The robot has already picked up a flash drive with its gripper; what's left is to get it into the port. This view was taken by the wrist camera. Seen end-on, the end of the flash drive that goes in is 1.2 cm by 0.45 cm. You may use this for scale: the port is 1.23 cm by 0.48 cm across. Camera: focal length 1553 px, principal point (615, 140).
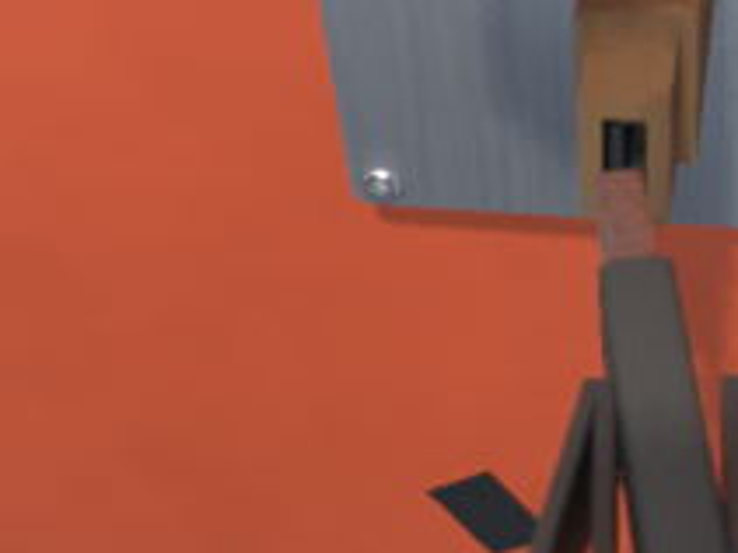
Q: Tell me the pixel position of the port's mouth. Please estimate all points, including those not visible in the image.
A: (624, 164)
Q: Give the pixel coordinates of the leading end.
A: (619, 209)
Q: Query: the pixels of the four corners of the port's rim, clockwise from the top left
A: (600, 118), (646, 121), (647, 208), (603, 205)
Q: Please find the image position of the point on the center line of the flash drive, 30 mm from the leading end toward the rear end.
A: (664, 467)
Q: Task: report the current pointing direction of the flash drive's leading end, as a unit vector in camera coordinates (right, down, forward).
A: [-0.13, -0.72, 0.68]
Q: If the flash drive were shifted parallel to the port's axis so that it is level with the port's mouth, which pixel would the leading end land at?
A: (631, 135)
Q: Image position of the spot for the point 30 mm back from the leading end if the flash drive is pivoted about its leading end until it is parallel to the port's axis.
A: (578, 444)
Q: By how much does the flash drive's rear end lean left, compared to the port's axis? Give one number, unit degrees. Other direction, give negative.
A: -14.9
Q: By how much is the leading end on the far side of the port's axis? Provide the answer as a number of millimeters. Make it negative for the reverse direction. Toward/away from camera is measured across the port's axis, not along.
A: -4
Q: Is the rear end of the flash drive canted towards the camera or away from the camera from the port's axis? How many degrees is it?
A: away, 4.9 deg
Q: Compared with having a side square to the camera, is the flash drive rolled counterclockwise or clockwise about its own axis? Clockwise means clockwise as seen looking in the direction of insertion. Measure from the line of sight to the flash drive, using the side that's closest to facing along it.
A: clockwise
